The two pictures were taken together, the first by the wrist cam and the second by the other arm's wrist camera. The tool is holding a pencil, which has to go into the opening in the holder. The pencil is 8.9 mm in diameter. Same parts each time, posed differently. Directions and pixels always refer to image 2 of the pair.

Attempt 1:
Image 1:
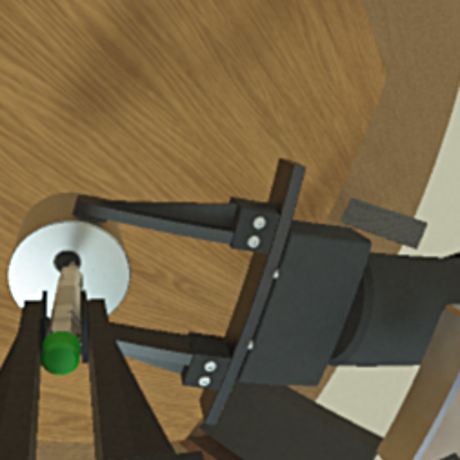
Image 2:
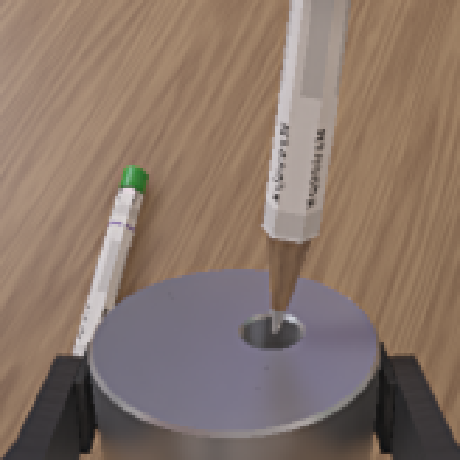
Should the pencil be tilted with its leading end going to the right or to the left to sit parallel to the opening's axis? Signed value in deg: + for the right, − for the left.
7
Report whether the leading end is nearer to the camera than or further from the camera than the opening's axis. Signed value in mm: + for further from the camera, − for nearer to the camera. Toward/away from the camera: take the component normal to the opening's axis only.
-1.9
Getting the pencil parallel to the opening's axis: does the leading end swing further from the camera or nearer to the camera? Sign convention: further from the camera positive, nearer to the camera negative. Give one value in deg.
4
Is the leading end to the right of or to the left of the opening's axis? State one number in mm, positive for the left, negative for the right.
-0.6
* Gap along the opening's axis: 1.2 mm

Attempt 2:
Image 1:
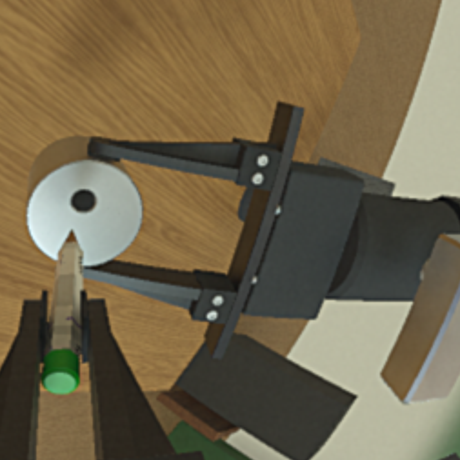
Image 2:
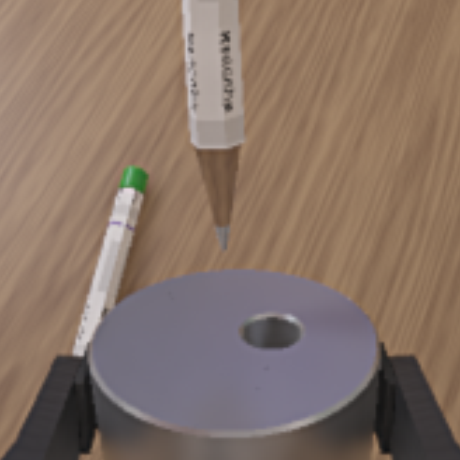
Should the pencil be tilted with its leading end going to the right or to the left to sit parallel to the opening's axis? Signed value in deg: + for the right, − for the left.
-2
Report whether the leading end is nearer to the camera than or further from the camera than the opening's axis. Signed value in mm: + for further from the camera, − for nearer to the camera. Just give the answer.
3.9
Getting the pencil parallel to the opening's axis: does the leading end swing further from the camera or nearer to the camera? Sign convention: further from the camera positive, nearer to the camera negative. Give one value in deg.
5
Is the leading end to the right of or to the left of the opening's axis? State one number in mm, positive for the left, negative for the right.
7.7
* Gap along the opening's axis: 14.3 mm

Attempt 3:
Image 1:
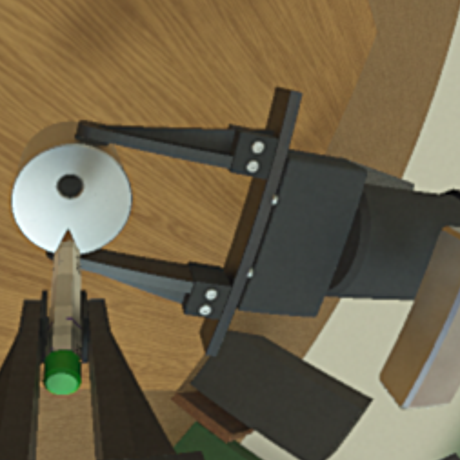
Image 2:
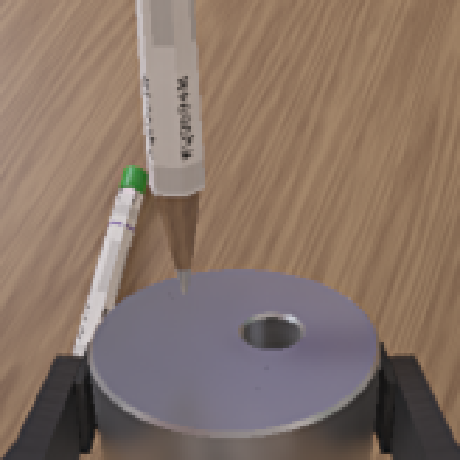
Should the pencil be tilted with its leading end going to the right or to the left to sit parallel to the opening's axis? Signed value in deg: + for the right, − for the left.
-1
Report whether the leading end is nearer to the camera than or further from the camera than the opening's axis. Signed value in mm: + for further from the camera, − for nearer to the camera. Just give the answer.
-2.1
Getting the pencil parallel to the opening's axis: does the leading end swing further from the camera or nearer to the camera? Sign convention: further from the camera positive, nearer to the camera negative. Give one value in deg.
1
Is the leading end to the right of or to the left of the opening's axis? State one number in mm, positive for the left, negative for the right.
14.0
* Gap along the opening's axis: 9.9 mm

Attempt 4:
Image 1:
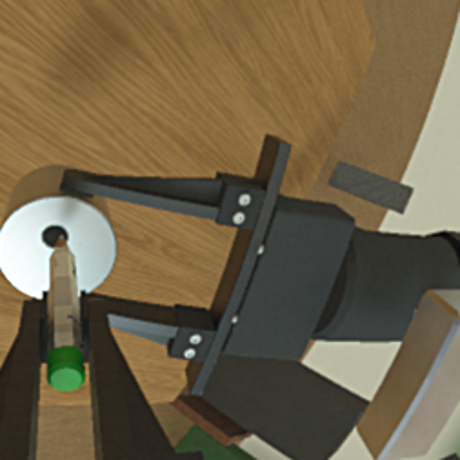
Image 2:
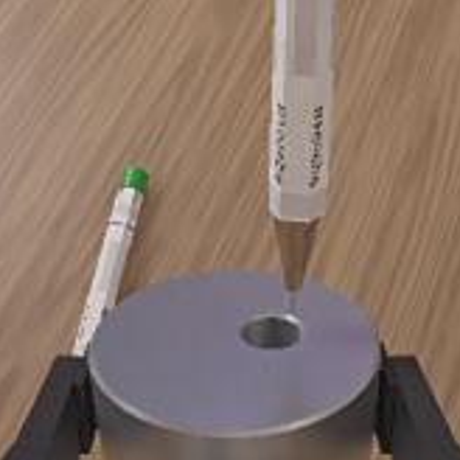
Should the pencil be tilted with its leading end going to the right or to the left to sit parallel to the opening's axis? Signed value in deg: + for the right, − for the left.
2
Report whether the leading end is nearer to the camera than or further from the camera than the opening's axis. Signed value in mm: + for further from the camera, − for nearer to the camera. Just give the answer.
-1.7
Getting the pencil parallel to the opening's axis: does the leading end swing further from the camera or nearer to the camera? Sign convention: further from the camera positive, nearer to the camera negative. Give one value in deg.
0
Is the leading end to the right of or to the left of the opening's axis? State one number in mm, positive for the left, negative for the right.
-3.3
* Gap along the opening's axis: 5.3 mm

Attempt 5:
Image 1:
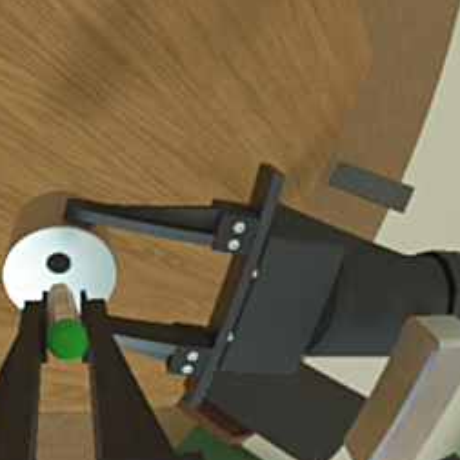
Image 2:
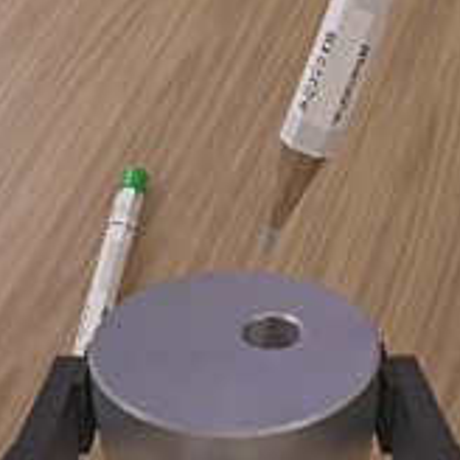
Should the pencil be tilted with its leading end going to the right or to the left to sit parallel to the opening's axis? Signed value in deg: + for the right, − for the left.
21
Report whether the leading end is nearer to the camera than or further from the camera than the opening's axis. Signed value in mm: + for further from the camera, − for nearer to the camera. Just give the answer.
-0.4
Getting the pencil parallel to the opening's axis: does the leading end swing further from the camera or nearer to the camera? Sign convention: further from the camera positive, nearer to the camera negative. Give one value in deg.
4
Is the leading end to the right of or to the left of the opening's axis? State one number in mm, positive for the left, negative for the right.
1.4
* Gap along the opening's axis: 16.4 mm

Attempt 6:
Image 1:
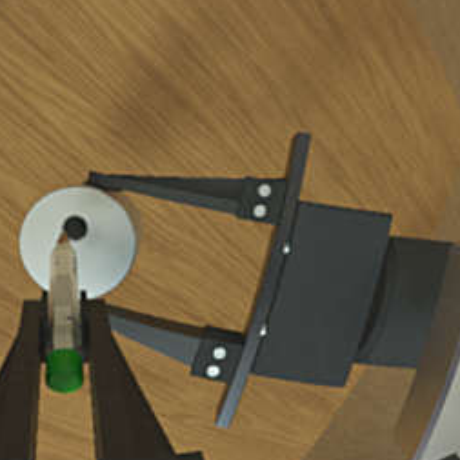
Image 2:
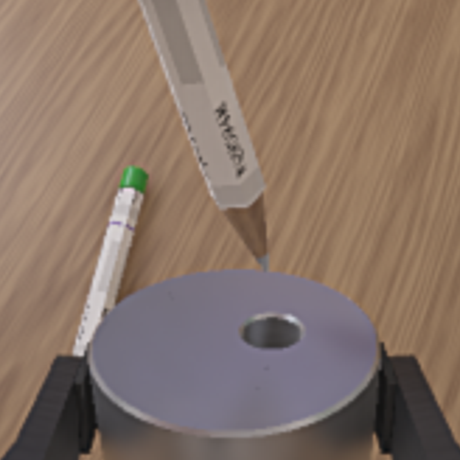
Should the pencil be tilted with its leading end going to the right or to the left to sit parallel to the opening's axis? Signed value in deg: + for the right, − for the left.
-13
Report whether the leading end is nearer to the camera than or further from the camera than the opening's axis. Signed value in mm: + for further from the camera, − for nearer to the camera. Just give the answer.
2.2
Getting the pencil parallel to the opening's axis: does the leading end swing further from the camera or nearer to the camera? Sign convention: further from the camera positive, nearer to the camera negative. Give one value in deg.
-17
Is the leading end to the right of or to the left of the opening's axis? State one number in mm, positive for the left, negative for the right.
0.7
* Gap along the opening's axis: 11.0 mm
